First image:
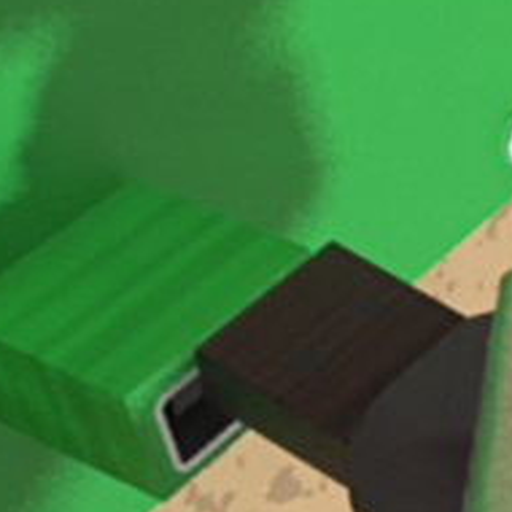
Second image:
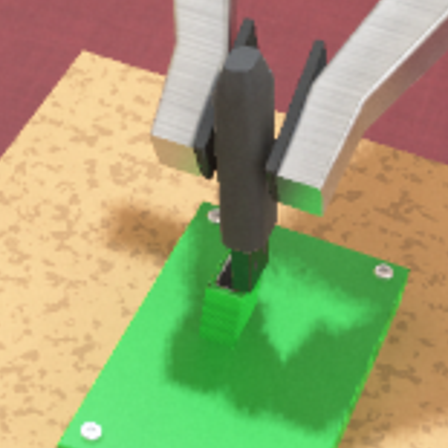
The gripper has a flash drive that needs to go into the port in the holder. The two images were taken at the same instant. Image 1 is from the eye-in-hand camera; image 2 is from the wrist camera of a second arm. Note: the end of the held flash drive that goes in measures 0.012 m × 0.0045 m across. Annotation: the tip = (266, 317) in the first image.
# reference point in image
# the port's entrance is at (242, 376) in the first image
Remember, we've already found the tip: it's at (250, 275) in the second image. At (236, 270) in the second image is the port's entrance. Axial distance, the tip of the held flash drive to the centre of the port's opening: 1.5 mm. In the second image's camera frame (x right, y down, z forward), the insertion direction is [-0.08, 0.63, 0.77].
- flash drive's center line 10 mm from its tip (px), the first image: (398, 395)
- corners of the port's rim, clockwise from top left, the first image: (158, 405), (302, 287), (319, 349), (181, 467)
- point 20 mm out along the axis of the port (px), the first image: (503, 491)
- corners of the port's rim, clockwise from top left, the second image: (235, 249), (256, 256), (237, 291), (216, 284)
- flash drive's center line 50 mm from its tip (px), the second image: (242, 76)
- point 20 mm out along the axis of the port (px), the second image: (248, 201)
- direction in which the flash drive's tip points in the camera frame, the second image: [0.08, 0.69, 0.72]
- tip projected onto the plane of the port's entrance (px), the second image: (249, 280)
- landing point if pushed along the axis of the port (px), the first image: (247, 309)
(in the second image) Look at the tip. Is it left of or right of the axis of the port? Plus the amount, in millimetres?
right, 3.4 mm
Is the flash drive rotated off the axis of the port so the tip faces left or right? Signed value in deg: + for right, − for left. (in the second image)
10
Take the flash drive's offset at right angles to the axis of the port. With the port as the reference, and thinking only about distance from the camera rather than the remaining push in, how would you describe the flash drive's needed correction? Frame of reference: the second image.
Further from the camera
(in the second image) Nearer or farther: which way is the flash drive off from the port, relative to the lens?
Nearer
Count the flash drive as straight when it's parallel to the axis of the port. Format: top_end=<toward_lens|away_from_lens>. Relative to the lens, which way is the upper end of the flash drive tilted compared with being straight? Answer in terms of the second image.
top_end=away_from_lens
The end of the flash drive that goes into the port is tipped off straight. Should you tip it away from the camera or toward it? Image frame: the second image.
away
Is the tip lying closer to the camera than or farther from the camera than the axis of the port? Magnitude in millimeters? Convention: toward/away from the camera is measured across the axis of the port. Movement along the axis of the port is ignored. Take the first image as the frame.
closer, 1.9 mm
